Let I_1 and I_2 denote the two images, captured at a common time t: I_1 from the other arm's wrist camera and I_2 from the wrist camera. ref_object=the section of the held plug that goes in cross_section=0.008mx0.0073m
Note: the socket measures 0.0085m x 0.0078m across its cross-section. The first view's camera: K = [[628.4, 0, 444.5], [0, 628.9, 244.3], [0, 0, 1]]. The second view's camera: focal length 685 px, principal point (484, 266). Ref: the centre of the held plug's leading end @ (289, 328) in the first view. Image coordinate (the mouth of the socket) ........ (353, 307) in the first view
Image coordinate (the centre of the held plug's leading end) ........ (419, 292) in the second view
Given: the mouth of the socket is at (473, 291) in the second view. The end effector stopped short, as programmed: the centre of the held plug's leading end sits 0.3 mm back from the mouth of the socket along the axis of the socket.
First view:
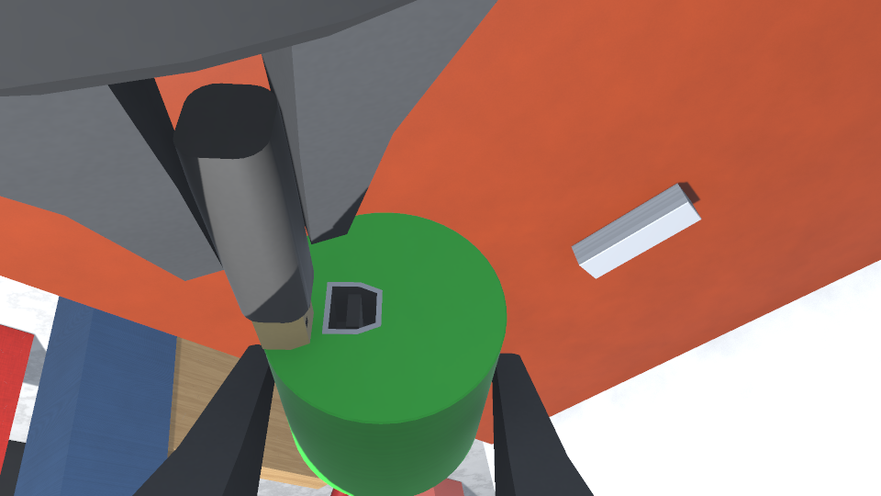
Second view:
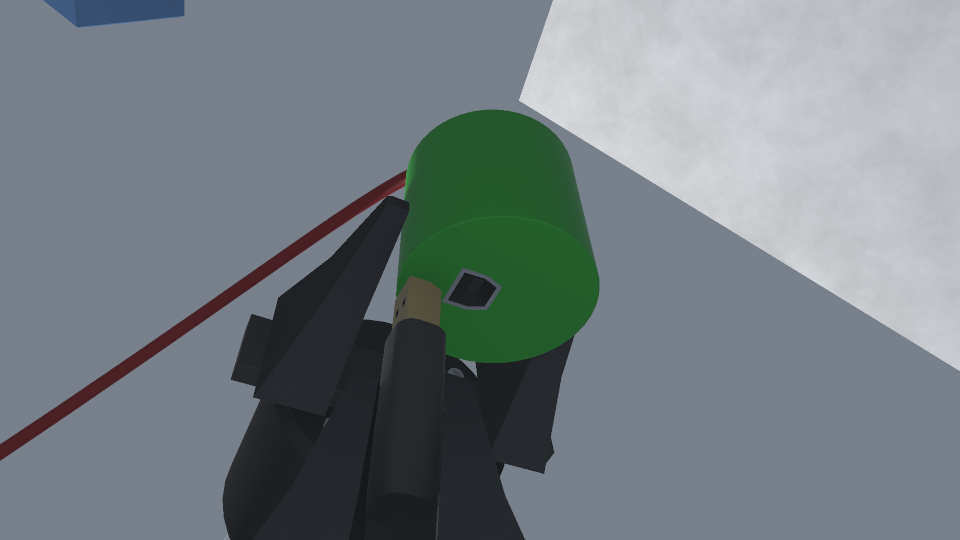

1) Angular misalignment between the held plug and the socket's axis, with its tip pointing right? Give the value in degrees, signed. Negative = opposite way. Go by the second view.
1

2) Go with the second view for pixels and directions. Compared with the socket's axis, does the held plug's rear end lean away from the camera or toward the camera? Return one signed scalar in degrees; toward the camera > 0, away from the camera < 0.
-3

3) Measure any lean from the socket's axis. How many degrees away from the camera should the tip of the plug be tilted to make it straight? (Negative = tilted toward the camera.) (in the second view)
3°

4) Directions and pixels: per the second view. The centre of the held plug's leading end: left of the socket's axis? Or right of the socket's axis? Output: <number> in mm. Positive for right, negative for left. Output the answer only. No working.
-11

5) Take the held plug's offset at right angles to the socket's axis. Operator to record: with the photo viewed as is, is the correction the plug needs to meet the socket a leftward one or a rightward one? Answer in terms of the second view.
Rightward

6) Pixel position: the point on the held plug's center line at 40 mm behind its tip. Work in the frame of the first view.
(239, 163)

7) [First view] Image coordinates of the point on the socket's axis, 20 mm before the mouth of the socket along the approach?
(347, 234)

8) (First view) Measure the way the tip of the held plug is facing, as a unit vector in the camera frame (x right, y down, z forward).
[-0.06, 0.57, 0.82]

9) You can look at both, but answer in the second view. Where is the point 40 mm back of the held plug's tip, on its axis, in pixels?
(404, 471)

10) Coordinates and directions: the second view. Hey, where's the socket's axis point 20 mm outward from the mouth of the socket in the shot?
(476, 367)

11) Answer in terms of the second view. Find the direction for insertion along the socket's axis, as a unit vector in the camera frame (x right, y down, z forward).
[-0.04, -0.66, 0.75]

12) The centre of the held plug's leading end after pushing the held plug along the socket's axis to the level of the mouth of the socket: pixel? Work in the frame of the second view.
(419, 291)

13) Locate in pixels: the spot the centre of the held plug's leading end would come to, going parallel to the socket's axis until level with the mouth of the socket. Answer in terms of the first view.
(289, 329)
